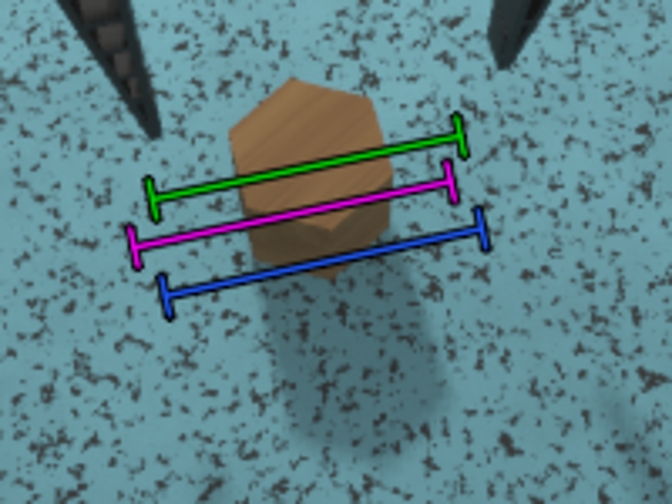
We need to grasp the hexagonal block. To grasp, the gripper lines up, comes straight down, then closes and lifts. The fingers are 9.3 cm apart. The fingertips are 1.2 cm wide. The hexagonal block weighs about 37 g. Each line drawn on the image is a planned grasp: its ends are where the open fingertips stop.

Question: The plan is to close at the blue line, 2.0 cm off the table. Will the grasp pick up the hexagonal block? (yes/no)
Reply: no
